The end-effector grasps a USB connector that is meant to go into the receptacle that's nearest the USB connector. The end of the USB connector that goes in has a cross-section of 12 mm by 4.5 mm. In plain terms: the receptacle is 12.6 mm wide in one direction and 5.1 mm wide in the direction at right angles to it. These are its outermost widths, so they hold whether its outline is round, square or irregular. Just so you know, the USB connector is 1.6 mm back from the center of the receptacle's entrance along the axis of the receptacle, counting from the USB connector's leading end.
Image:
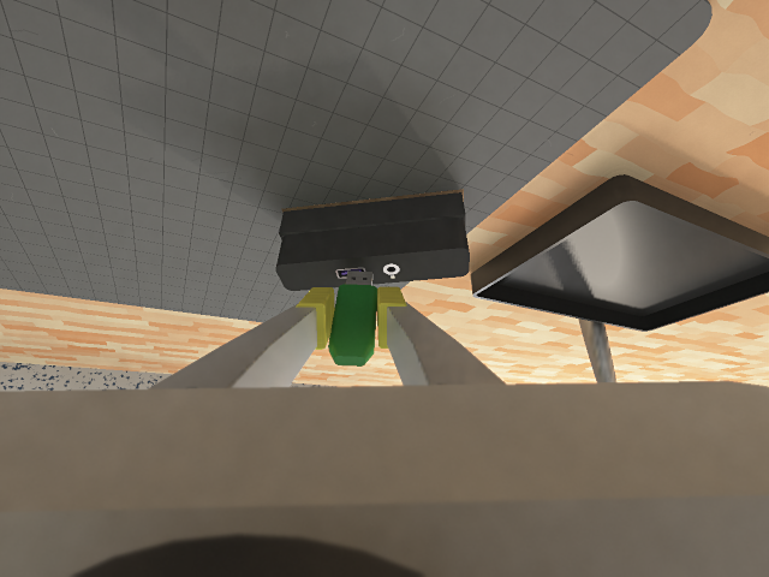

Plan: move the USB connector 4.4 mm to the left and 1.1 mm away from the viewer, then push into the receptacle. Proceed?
No. Tilt the USB connector's back end 3° to the right and 11° away from the viewer, pivoting on its tip. Turn it 9° anticlockwise, as seen from its back end. Then make that move, and guide it straight in.
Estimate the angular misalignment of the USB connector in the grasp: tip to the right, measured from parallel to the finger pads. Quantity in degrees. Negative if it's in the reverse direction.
+3
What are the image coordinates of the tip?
(360, 274)
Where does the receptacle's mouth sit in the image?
(351, 272)
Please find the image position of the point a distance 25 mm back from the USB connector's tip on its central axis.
(355, 311)
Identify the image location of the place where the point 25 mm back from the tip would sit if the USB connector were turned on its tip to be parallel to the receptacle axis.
(358, 318)
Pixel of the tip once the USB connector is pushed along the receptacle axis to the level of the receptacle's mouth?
(360, 272)
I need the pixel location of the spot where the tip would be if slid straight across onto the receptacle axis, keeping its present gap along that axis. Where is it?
(350, 275)
